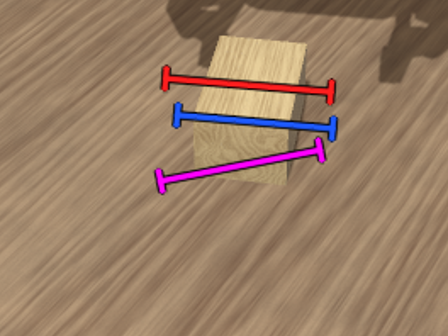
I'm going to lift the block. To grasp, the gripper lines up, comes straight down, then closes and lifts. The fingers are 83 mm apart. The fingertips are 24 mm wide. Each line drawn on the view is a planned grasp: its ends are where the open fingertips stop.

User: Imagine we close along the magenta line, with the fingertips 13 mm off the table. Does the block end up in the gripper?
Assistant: No
